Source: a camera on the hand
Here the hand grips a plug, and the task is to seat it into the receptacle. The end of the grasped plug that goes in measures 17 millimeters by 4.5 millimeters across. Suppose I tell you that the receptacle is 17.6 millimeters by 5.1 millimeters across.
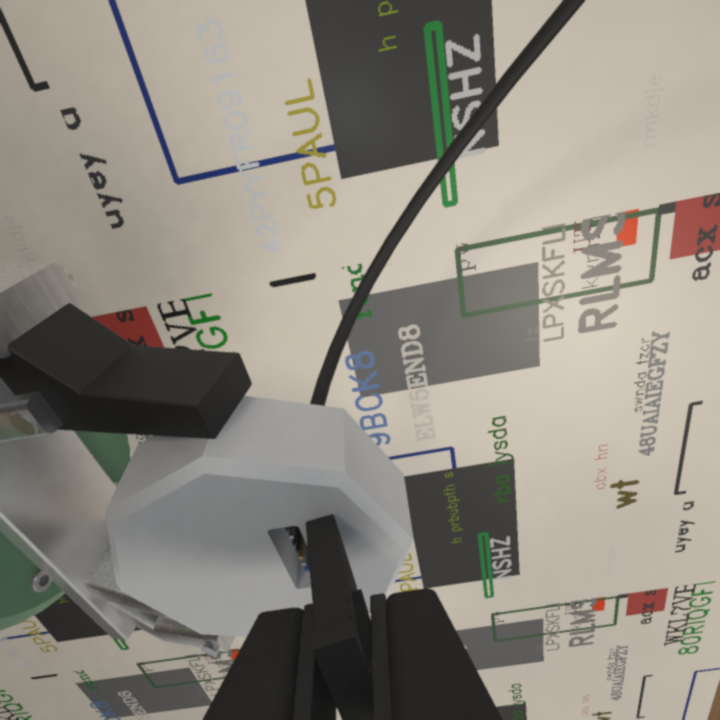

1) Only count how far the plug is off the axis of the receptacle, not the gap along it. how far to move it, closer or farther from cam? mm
farther, 4 mm
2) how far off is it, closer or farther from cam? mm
closer, 4 mm
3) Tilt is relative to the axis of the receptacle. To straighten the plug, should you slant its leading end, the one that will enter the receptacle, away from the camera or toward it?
toward
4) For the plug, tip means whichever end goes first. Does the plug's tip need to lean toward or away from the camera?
It needs to lean toward the camera.
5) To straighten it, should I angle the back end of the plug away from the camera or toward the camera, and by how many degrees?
Away from the camera, 10 degrees
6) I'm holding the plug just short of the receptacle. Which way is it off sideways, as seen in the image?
Right.
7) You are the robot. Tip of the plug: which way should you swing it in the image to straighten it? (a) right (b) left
a
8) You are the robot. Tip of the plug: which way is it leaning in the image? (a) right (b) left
b
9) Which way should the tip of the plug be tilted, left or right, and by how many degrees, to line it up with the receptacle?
Right, 7 degrees
